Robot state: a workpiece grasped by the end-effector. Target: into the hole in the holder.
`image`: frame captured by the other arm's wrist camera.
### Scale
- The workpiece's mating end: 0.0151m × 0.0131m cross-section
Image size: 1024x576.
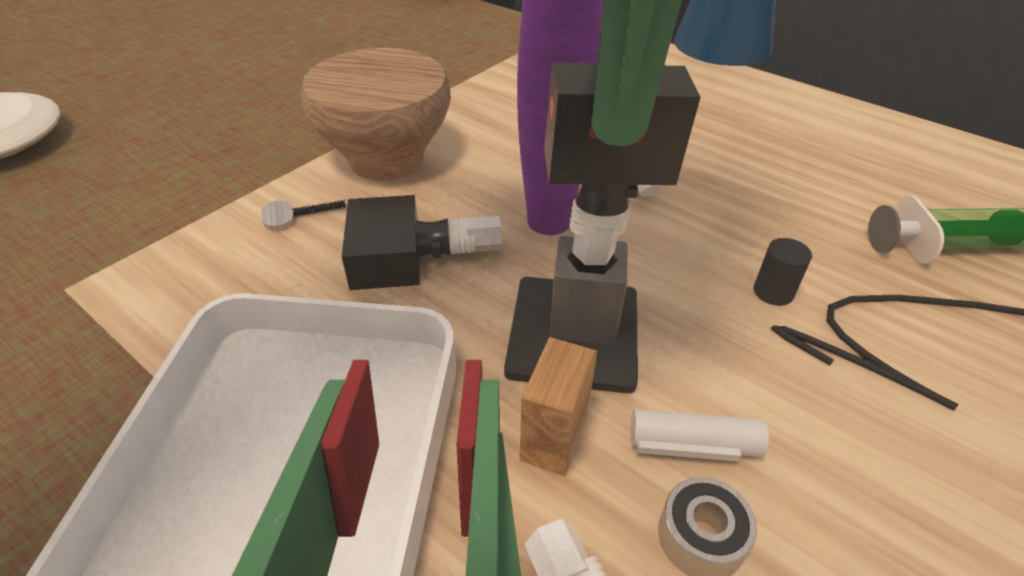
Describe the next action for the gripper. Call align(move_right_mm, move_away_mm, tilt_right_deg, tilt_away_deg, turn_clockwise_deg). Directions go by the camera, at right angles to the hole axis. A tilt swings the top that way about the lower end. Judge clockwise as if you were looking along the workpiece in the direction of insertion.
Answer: align(-0.1, -2.0, -2, 1, 10)
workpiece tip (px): (593, 253)
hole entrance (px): (592, 257)
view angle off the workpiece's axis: 49°
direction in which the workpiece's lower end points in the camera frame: [-0.04, 0.71, 0.71]
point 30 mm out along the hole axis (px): (601, 187)
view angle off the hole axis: 49°
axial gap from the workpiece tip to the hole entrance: 1 mm
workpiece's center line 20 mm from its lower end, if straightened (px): (598, 207)
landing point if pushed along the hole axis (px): (592, 254)
